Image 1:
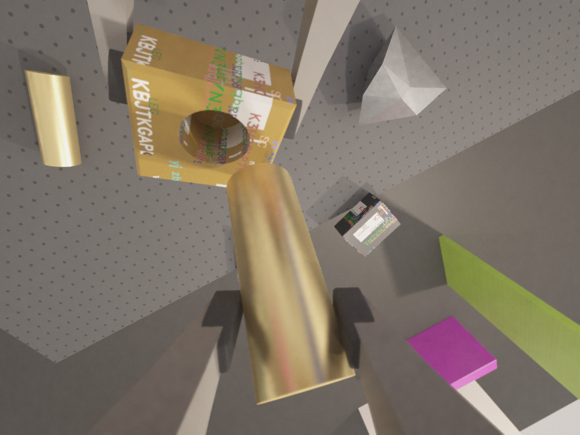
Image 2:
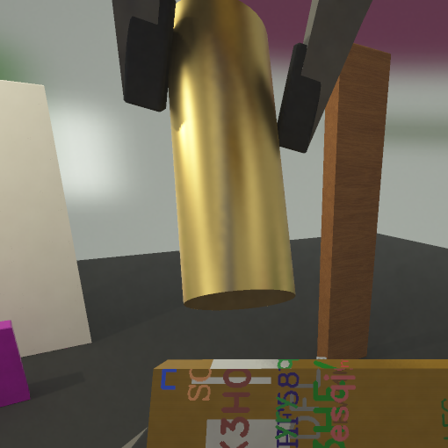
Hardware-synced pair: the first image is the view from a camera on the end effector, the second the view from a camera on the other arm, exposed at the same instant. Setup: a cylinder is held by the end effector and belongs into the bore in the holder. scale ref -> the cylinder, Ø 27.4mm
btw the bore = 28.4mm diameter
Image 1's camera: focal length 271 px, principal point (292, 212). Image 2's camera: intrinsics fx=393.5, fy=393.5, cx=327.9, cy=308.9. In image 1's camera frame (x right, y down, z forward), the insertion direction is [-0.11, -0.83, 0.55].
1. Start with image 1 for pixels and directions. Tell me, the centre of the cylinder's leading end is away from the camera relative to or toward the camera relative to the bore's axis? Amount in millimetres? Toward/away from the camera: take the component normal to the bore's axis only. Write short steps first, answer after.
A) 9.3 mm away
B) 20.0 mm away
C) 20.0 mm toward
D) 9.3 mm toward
Image 1: tip at (259, 186), bore at (215, 139)
Image 2: tip at (241, 300), bore at (318, 366)
Let g be the gap along the axis, d the offset away from image 1's camera, and s the offset to the right in image 1
s ≈ 18.0 mm
In image 1 it looks 16.6 mm out along the axis: 0.67 g + 0.74 d - 0.08 s = 16.6
In image 2 it looks 16.3 mm out along the axis: 1.0 g - 0.06 d + 0.01 s = 16.3
Solving: g = 16.7 mm, d = 9.3 mm
So: A
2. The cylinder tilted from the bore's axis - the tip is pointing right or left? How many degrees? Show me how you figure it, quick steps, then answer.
Tip at (259, 186)
50 mm back along its center line: (286, 304)
If it were straight, that would be at (266, 309)
The difference has a component of 19.8 px right
At about 3.13 px/mm, that's 19.8 / 3.13 = 6.3 mm
Its back end leans asin(6.3 / 50) = 7° that way, so its tip points left
So: left, 7°
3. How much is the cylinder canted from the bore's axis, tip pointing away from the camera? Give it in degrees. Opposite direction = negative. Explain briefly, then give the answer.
If it were straight, the cylinder would be seen about 51° from end-on
It's seen about 49° from end-on
Its back end leans 51 - 49 = 2° toward the camera, so its tip points away from the camera
So: 2
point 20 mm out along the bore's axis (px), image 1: (212, 176)
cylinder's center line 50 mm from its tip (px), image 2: (224, 117)
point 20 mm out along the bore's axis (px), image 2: (318, 281)
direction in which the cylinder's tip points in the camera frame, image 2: [0.12, 0.98, -0.13]
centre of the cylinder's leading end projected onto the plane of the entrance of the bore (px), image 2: (238, 368)
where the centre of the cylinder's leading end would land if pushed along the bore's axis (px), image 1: (257, 158)
